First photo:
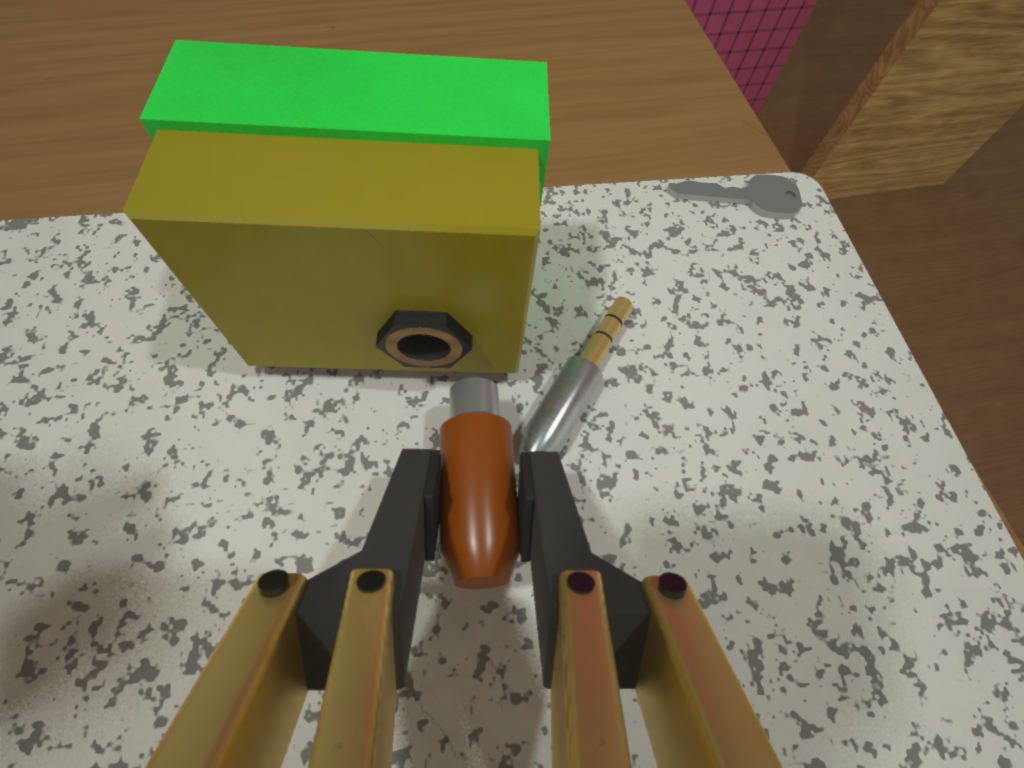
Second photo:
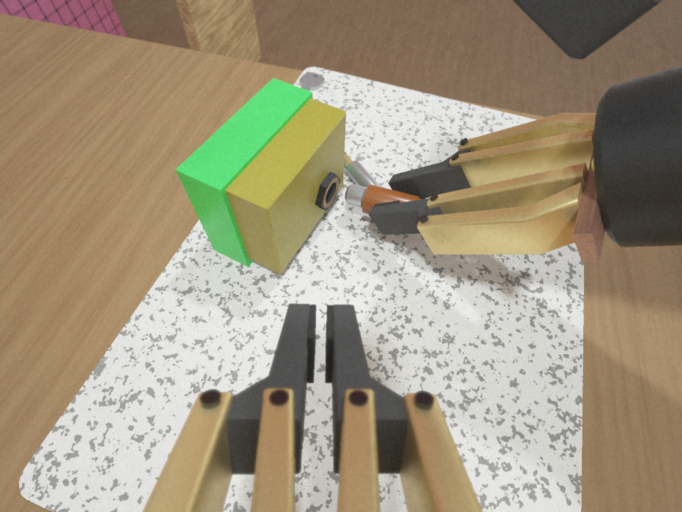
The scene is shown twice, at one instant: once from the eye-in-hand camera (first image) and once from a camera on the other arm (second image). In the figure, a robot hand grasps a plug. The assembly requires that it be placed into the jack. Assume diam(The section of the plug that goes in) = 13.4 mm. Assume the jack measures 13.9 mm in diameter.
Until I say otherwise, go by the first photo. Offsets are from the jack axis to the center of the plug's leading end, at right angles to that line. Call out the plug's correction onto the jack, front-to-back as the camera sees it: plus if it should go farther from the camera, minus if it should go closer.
-9.3 mm
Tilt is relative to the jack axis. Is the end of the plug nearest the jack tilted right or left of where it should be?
left
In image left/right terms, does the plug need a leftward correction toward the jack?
Yes
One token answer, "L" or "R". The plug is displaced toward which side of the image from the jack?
R
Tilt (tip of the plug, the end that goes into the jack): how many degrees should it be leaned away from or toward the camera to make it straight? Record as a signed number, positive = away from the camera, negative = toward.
-7°
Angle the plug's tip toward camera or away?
toward
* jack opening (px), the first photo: (424, 348)
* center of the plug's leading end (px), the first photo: (473, 385)
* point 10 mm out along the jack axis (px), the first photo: (421, 382)
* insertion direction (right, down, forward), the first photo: [0.00, -0.90, 0.44]
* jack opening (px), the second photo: (331, 192)
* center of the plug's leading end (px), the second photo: (347, 193)
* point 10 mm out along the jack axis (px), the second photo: (345, 199)
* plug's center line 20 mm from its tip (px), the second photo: (376, 201)
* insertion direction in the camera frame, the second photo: [-0.88, -0.41, 0.22]
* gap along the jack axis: 5.3 mm
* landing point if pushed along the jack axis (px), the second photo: (340, 190)
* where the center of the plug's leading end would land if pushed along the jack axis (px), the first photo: (474, 368)
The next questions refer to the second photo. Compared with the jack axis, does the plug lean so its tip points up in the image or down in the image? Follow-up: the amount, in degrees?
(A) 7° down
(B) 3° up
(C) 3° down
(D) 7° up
A
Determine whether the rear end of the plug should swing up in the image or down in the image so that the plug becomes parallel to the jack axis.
down
